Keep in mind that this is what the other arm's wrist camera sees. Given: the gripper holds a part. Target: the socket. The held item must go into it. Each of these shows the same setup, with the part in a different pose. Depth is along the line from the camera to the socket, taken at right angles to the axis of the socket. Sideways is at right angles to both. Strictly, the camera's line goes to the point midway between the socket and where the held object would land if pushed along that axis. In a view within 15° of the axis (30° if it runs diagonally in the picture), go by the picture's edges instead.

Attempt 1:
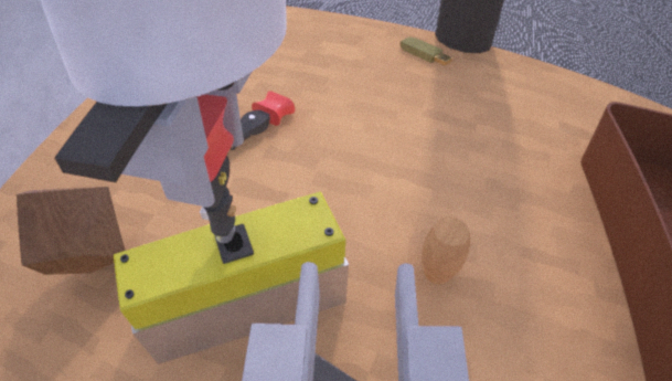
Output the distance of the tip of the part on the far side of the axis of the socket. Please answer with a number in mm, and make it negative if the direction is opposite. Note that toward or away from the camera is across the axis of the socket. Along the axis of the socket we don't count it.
+3.6

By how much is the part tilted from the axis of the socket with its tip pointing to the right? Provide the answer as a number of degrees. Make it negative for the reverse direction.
0

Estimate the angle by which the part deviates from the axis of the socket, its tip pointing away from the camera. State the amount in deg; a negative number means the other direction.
+4

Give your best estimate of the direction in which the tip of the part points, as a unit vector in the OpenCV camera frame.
[-0.04, 0.55, 0.83]

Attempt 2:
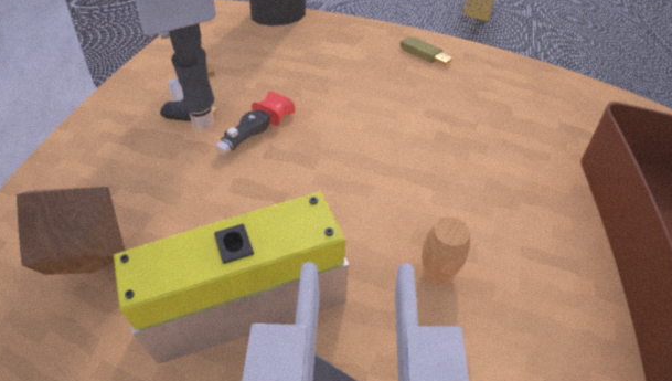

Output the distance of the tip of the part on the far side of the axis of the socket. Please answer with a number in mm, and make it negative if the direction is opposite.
0.0

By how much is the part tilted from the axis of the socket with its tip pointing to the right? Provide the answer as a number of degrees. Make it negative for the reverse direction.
0

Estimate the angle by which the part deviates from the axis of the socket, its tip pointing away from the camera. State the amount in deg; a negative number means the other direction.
0

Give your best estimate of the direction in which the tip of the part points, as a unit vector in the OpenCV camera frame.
[-0.01, 0.60, 0.80]

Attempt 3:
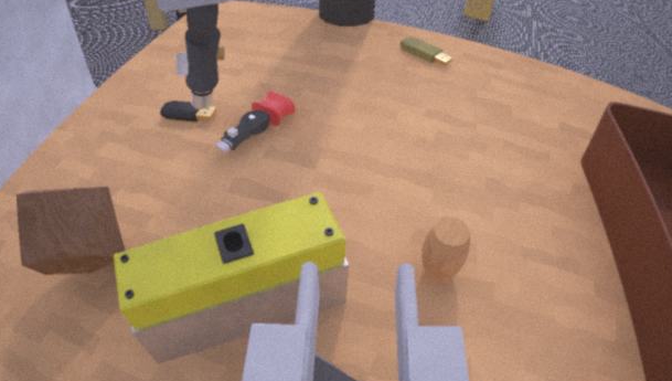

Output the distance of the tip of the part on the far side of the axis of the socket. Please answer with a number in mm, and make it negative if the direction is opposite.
+2.8

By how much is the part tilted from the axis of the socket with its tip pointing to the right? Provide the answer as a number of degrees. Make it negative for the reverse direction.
-9

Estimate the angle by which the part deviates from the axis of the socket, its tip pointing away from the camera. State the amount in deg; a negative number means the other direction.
+6

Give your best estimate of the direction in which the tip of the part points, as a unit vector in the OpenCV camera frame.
[-0.19, 0.55, 0.81]
